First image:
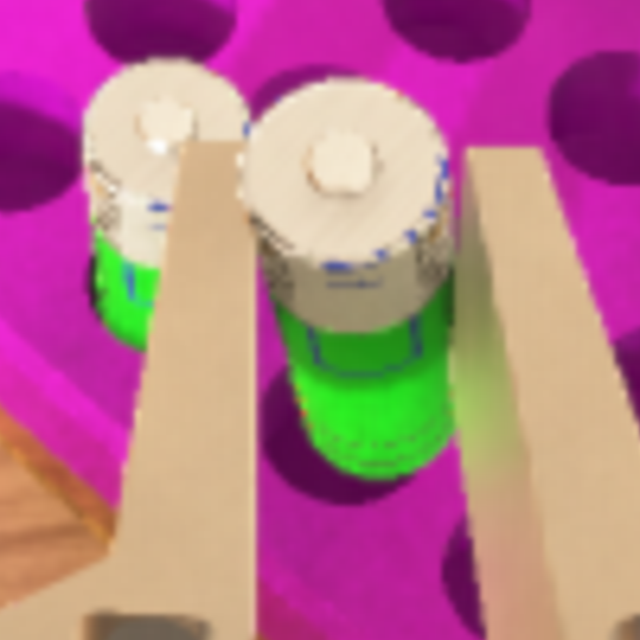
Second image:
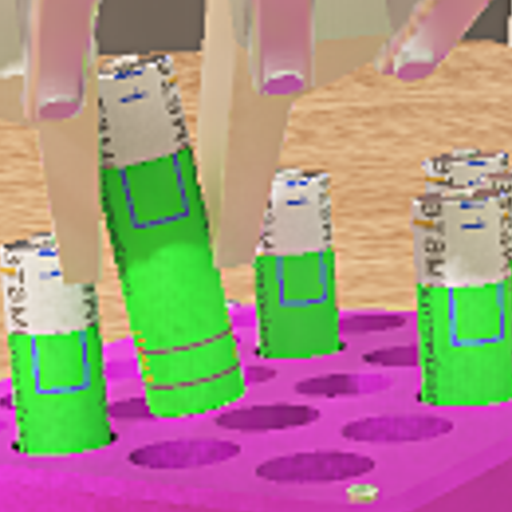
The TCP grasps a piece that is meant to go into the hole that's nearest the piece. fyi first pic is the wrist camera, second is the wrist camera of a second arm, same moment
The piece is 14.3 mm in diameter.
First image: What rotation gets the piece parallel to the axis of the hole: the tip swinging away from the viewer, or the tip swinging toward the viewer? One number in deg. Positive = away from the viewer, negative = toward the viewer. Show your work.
Tip at (381, 404)
50 mm back along its center line: (342, 168)
If it were straight, that would be at (446, 151)
The difference has a component of 35.2 px toward the viewer
At about 12.97 px/mm, that's 35.2 / 12.97 = 2.7 mm
Its rear end leans asin(2.7 / 50) = 3° that way, so its tip points away from the viewer
So: -3
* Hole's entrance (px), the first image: (345, 423)
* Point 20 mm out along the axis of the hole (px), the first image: (362, 346)
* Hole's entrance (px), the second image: (183, 453)
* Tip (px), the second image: (198, 401)
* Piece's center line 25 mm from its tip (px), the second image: (160, 237)
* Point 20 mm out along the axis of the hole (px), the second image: (172, 320)
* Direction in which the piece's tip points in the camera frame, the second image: [0.24, 0.94, 0.22]
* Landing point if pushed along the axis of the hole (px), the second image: (202, 452)
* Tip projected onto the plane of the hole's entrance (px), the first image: (374, 431)
